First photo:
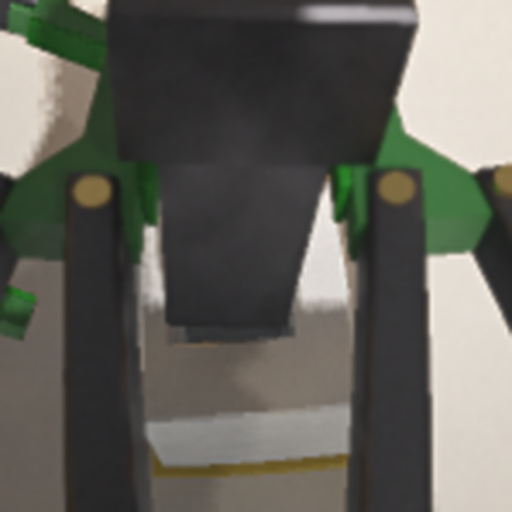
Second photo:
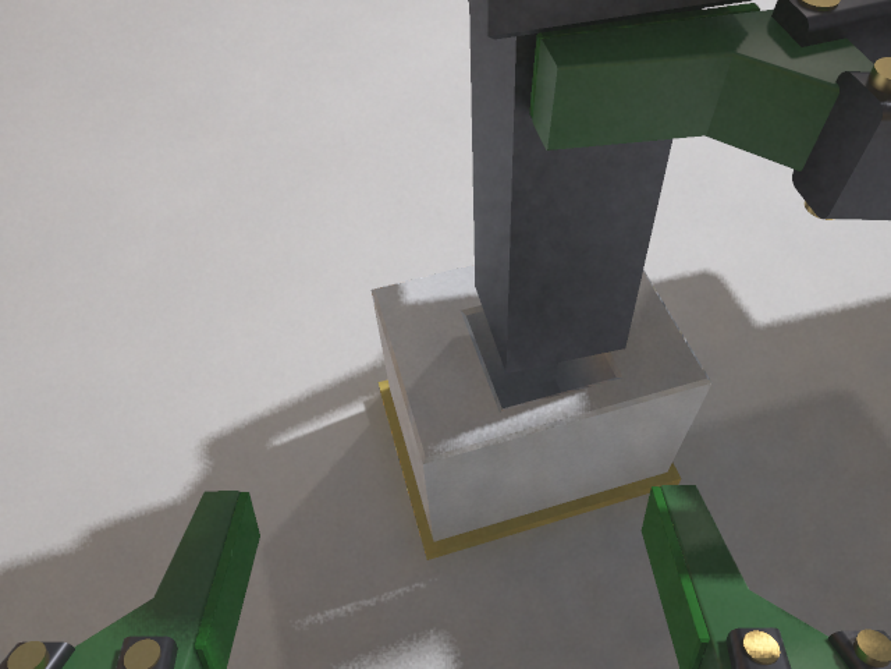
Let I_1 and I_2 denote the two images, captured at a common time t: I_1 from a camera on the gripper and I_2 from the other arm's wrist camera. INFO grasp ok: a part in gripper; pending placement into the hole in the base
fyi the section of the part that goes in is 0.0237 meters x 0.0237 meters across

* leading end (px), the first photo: [226, 275]
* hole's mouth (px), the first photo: [228, 288]
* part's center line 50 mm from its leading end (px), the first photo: [239, 140]
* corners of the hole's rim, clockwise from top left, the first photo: [170, 244], [279, 236], [290, 334], [172, 342]
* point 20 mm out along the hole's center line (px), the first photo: [223, 246]
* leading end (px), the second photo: [547, 316]
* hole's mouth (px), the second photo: [538, 342]
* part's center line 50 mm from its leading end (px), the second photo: [568, 86]
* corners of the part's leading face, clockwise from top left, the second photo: [475, 286], [583, 265], [625, 348], [506, 373]
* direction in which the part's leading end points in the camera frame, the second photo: [0.04, 0.65, 0.76]
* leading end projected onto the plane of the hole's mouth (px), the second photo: [543, 341]
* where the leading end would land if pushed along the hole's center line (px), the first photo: [228, 293]

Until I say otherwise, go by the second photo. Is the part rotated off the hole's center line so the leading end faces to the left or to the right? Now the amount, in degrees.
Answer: right, 2°

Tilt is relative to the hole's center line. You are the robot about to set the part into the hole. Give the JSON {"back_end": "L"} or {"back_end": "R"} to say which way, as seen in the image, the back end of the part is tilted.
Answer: {"back_end": "L"}

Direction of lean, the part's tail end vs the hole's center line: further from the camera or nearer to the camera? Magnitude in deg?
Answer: further, 5°

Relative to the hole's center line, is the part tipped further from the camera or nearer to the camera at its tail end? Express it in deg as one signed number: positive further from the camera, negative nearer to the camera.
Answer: 5

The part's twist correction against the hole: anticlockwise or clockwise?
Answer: The twist correction is anticlockwise.

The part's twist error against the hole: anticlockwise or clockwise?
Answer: The twist error is clockwise.

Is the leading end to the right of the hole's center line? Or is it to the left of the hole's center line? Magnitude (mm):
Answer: right, 1 mm

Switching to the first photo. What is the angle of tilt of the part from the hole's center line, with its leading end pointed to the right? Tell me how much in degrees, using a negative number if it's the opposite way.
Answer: -5

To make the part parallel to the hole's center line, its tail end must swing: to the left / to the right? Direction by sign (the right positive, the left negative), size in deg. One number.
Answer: -5
